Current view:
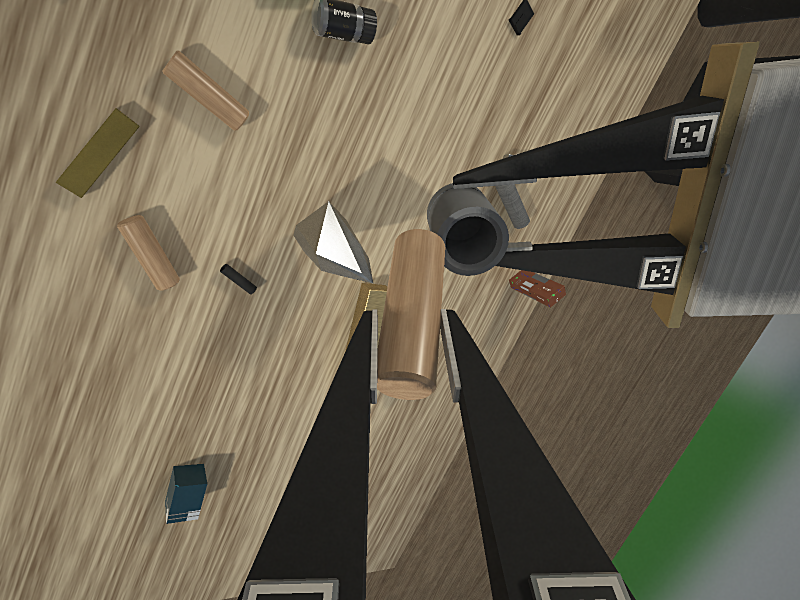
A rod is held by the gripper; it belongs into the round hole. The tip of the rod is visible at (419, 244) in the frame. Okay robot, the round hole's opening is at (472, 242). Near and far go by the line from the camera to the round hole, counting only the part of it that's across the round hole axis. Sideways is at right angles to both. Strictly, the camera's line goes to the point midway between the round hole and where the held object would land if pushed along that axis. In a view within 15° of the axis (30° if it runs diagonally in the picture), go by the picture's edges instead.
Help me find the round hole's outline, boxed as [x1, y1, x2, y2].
[446, 217, 497, 266]

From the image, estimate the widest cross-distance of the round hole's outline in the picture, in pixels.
53 px

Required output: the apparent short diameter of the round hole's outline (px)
47 px

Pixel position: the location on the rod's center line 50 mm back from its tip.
(408, 351)

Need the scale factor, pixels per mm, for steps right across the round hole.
2.4

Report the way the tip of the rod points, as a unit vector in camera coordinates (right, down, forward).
[0.12, -0.82, 0.56]

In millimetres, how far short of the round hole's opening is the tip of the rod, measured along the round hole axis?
5.4 mm

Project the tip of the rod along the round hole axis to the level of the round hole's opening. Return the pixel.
(419, 240)

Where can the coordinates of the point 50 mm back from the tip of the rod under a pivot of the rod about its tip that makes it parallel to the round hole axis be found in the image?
(432, 305)

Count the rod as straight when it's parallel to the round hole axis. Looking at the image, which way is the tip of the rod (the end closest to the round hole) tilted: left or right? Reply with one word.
right

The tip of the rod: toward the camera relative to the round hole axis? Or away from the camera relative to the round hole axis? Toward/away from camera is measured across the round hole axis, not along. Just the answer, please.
toward

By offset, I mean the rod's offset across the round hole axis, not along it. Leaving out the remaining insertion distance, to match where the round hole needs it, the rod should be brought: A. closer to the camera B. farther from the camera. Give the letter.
B

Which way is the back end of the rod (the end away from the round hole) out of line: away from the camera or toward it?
Away from the camera

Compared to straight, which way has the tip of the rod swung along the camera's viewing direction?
Toward the camera
